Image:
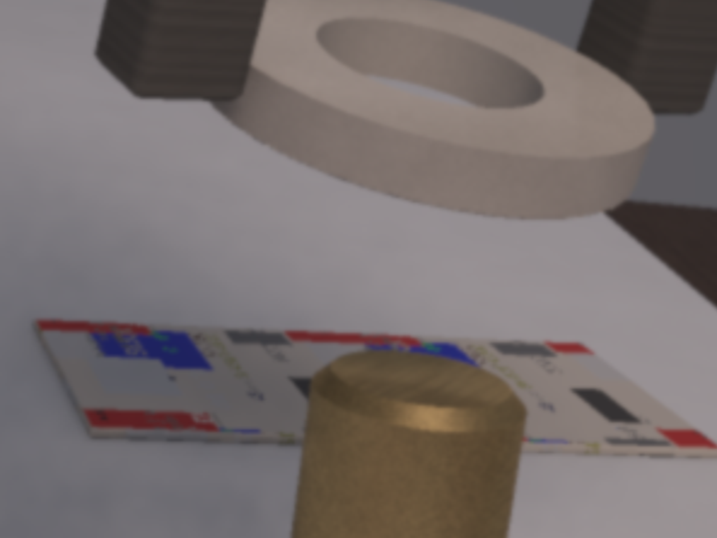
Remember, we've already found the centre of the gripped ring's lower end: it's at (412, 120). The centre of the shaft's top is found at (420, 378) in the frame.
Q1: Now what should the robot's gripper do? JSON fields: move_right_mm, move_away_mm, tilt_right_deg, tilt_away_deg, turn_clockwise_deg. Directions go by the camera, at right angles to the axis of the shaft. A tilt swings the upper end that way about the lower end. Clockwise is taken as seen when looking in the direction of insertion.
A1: {"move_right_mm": 5.0, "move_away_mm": -7.3, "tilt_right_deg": -8, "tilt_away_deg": 9, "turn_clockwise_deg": 0}
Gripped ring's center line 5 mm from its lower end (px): (424, 79)
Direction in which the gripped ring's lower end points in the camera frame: [-0.21, 0.90, 0.39]
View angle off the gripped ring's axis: 71.4°
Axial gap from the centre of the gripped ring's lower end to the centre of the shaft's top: 27.9 mm
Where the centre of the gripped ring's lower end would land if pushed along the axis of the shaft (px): (380, 353)
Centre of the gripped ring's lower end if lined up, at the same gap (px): (455, 136)
